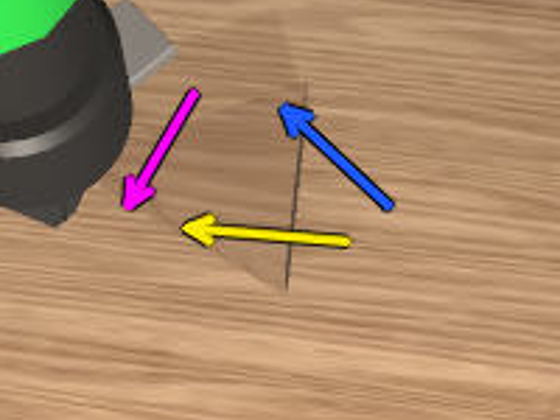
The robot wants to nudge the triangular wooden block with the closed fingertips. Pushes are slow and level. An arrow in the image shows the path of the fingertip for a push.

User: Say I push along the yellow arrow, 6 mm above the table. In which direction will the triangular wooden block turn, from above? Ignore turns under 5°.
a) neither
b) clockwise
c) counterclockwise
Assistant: b
